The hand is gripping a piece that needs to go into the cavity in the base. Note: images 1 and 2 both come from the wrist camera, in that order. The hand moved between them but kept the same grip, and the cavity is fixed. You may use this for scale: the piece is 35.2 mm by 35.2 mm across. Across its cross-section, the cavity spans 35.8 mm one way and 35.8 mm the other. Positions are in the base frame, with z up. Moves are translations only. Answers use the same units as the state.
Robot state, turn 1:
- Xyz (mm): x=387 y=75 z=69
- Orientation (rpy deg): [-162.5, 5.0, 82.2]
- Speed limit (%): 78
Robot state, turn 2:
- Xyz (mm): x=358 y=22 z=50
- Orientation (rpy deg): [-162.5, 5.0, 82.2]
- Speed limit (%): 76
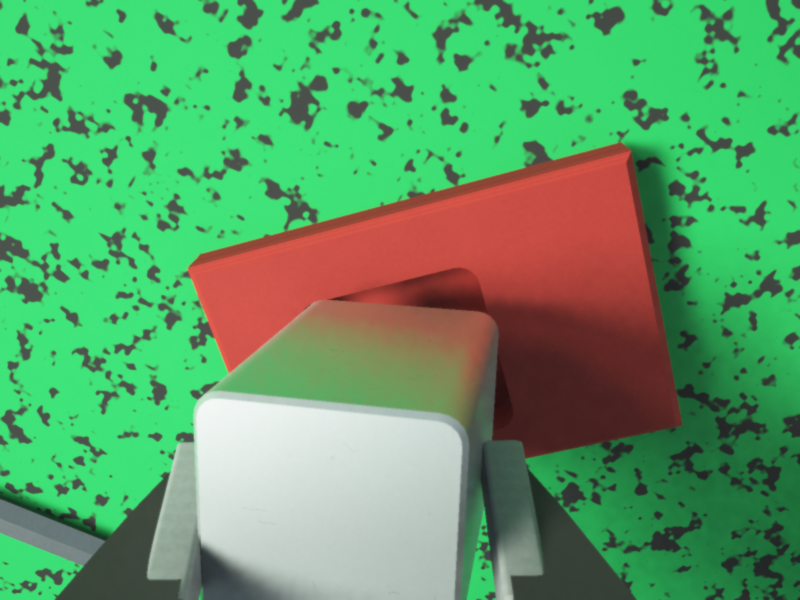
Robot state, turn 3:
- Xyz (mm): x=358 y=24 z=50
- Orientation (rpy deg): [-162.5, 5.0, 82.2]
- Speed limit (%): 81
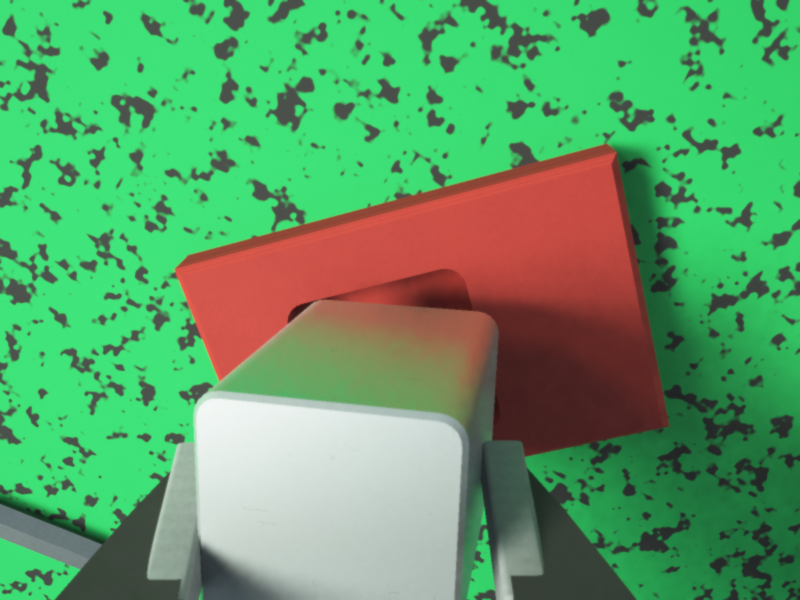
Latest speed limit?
81%
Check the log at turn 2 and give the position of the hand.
x=358 y=22 z=50
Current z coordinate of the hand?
50 mm
